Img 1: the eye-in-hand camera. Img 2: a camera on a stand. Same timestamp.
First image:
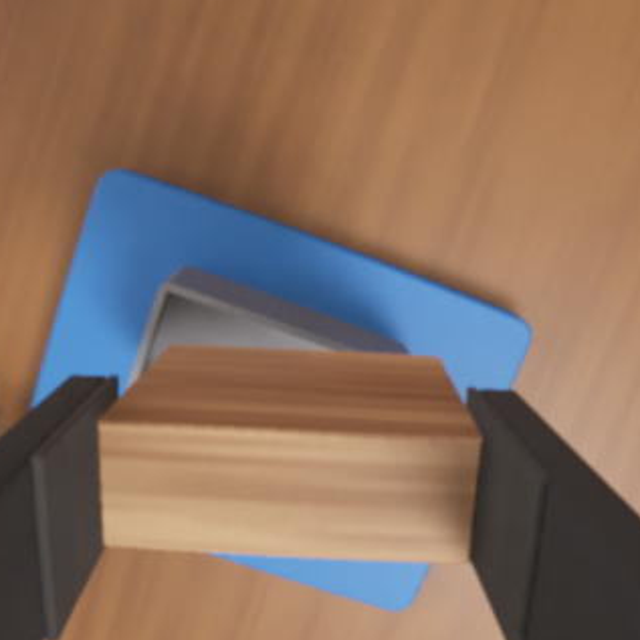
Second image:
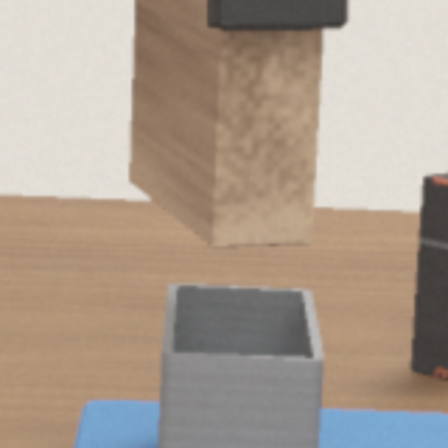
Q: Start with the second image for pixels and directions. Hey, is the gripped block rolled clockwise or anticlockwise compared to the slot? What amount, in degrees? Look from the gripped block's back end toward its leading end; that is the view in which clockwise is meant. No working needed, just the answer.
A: 18° anticlockwise

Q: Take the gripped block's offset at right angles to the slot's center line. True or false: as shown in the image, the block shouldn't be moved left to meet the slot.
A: True

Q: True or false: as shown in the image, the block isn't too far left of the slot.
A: False

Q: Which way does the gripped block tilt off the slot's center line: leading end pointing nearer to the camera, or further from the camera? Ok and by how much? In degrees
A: 3° further

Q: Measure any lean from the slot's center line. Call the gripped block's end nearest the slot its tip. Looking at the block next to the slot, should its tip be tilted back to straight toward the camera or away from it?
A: Its tip should be tilted back toward the camera.

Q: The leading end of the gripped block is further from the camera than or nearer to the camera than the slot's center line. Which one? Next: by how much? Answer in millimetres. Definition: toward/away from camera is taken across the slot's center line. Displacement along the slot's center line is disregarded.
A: 4.3 mm further

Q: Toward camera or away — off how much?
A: 4.3 mm away from the camera.

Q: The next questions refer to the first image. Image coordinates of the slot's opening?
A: (274, 387)

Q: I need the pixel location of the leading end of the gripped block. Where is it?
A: (302, 395)

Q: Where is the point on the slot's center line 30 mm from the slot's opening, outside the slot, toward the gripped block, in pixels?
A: (271, 429)

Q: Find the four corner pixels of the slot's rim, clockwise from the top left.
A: (166, 290), (418, 381), (377, 479), (132, 394)

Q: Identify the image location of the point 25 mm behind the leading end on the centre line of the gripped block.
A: (296, 432)

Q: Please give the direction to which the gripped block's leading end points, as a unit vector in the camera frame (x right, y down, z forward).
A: [0.01, -0.28, 0.96]

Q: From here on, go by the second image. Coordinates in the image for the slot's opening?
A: (241, 319)

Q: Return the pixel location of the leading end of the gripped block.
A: (216, 212)

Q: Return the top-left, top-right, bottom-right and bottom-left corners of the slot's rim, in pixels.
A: (177, 285), (302, 290), (313, 358), (171, 352)

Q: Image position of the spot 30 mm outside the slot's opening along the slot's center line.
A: (248, 160)

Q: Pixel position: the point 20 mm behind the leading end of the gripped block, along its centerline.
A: (220, 107)

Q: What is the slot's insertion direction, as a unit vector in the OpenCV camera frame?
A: [-0.05, 0.97, 0.23]

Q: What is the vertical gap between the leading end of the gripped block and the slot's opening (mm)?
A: 19.2

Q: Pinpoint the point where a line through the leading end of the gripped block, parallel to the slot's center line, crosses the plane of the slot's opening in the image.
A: (211, 313)

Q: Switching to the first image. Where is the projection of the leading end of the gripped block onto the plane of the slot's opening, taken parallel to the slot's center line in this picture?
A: (301, 371)

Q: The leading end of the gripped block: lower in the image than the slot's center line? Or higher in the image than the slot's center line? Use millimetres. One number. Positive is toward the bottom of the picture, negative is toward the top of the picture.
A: -3.6

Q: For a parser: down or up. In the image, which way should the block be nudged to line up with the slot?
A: down
